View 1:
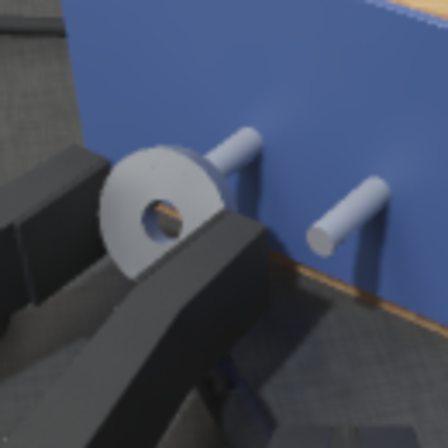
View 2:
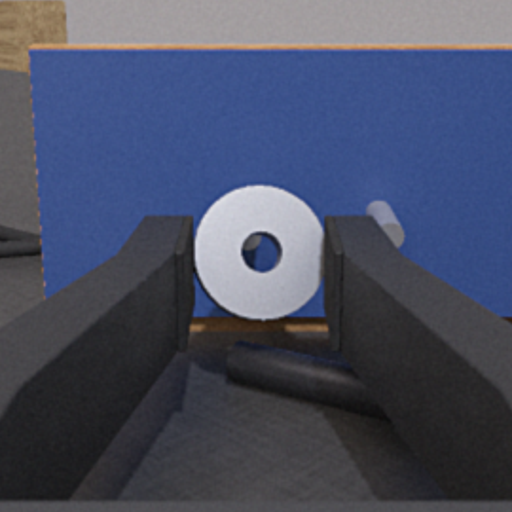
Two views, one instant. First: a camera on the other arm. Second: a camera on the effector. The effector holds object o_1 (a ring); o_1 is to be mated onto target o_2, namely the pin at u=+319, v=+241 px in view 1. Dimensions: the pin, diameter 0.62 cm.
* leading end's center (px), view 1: (175, 217)
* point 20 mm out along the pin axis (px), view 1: (255, 297)
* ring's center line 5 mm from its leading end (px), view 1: (163, 221)
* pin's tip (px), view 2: (390, 236)
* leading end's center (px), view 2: (257, 255)
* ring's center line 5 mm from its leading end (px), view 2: (261, 252)
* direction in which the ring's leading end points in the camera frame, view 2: [-0.18, 0.16, 0.97]
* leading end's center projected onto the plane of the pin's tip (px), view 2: (257, 245)
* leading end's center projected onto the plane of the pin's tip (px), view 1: (199, 199)
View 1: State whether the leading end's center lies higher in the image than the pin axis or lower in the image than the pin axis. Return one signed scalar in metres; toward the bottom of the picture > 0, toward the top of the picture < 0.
-0.0206
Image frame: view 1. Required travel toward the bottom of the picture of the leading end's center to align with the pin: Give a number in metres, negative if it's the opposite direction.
0.0206
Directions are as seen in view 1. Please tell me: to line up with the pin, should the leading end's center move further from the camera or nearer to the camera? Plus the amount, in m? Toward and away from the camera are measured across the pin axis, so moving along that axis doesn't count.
nearer, 0.0205 m
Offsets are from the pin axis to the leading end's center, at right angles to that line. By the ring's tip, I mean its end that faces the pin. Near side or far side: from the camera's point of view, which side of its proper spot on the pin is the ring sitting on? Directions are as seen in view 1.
Far side
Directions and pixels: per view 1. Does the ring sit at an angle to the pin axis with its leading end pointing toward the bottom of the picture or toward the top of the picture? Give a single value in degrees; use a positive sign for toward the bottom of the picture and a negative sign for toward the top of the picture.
7.9
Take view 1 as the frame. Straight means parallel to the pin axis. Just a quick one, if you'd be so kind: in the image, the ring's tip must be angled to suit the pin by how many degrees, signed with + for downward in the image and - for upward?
-7.9°
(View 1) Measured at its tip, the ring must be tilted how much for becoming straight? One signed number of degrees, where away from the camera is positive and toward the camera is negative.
-25.8°
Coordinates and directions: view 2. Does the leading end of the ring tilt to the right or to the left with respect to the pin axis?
left
